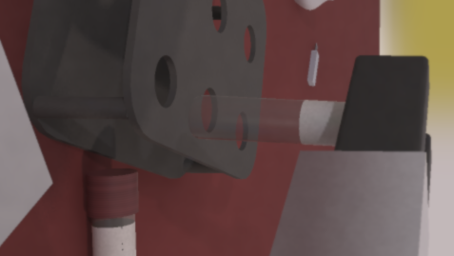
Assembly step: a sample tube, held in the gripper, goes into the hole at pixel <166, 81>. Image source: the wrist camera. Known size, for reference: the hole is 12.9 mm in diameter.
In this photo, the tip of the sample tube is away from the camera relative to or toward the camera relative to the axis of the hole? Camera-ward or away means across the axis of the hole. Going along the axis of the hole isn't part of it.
Toward

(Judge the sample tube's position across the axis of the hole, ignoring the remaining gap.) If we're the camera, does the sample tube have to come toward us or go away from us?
away from us

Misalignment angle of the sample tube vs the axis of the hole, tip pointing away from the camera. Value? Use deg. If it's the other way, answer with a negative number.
-0.2

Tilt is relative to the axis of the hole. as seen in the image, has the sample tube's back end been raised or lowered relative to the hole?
it's been lowered.

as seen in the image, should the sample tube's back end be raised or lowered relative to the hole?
it should be raised.
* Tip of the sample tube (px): [196, 116]
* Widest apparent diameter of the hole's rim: 53 px
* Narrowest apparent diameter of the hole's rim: 22 px
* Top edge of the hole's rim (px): [166, 55]
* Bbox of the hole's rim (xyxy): [154, 55, 177, 107]
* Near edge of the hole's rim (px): [154, 80]
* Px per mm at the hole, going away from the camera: 1.8
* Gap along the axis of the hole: 12 mm
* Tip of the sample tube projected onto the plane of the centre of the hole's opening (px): [144, 116]
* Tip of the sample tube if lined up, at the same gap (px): [214, 82]
